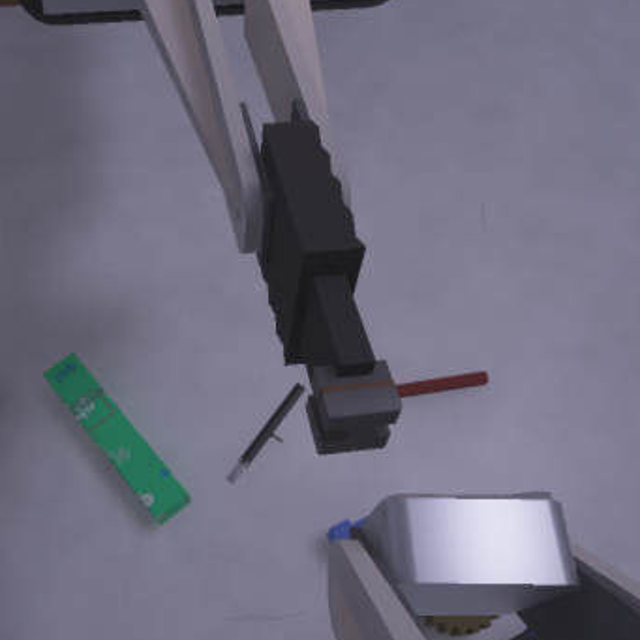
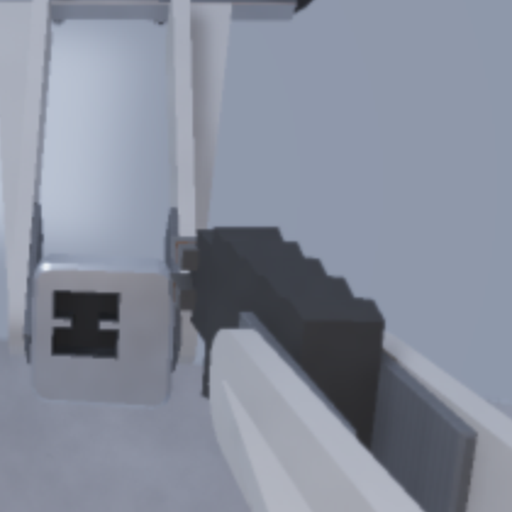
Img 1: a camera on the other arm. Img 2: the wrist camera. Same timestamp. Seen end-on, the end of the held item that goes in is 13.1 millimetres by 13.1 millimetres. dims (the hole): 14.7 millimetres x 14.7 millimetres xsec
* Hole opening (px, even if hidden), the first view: (467,516)
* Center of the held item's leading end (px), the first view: (359,433)
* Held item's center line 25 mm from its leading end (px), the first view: (326,329)
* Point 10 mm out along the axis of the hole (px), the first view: (459,468)
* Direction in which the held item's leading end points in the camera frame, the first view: [0.14, 0.83, -0.55]
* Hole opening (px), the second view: (85,324)
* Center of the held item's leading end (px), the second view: (198,264)
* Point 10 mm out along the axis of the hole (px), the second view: (84,334)
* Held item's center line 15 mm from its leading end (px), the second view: (217,287)
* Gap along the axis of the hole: 9.8 mm
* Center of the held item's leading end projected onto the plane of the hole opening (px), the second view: (193,257)
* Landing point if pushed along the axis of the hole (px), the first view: (364,485)
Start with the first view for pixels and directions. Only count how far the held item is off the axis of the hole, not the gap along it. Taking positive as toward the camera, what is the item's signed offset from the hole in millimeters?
+24.1 mm
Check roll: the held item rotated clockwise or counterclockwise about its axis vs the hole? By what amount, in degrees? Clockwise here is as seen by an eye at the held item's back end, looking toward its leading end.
0°
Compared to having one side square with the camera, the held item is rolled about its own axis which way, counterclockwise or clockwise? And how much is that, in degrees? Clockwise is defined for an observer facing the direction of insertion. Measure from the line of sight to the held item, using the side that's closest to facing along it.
20° counterclockwise
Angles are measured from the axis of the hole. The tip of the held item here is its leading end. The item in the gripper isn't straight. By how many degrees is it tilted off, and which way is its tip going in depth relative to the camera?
5°, tip toward the camera
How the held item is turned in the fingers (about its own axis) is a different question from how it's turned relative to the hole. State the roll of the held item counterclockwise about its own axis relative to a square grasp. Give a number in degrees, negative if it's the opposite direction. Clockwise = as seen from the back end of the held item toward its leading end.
0
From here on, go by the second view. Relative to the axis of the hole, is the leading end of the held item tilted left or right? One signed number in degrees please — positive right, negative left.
-8
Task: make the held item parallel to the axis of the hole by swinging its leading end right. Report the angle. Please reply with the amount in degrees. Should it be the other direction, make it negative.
8
